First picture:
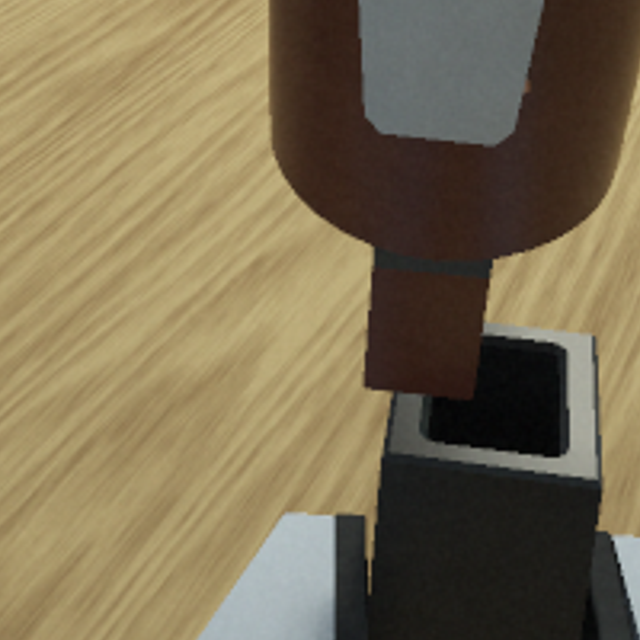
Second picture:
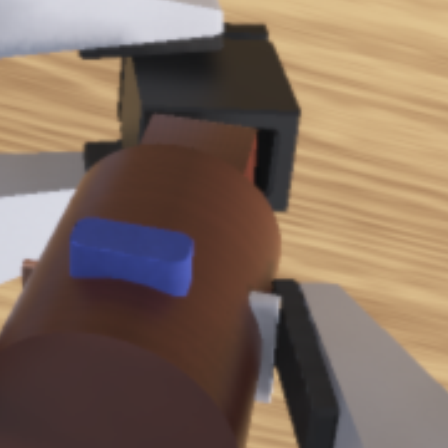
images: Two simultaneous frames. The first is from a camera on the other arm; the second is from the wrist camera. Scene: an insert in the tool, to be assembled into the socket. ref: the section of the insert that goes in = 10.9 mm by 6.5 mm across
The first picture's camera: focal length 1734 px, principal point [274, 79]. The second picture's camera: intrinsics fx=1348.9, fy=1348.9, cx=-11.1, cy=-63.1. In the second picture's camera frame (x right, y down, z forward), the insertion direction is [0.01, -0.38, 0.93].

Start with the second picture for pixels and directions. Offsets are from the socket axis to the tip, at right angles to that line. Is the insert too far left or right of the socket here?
left
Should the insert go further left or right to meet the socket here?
right
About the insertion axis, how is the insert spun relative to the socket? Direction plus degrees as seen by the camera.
CCW 3°
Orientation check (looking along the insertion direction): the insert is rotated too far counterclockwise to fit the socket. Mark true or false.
True
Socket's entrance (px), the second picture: [216, 161]
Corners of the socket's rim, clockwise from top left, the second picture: [162, 128], [276, 132], [268, 194], [156, 191]
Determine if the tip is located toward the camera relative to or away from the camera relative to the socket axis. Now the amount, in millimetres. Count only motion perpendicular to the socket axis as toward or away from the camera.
Toward, 5.6 mm
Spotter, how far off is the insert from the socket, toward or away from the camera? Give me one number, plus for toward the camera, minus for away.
+5.6 mm
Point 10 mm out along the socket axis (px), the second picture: [230, 213]
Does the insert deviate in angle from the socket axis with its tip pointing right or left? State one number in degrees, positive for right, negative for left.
+17
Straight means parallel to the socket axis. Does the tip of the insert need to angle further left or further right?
Further left
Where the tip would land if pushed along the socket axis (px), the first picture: [414, 401]
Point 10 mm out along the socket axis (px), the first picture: [513, 251]
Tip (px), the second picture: [203, 146]
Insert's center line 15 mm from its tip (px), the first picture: [441, 149]
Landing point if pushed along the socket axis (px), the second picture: [197, 121]
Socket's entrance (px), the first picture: [496, 389]
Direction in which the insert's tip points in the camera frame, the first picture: [-0.02, 0.76, 0.65]
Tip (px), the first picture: [421, 328]
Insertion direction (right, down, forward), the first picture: [-0.05, 0.92, 0.38]
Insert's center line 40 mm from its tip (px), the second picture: [116, 396]
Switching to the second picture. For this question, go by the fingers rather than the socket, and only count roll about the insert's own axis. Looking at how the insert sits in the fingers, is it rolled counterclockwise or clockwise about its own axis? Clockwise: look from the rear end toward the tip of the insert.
Counterclockwise
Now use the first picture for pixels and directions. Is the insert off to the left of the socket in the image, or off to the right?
It's off to the left.
